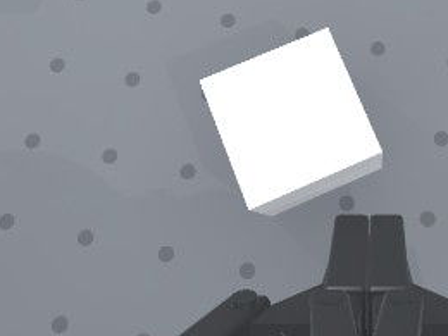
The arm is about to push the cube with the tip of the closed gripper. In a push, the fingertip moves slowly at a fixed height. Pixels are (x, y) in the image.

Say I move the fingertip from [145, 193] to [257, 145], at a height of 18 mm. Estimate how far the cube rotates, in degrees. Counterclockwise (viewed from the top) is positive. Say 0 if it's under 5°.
0

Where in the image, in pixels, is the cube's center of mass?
[298, 127]

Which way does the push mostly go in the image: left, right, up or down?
right
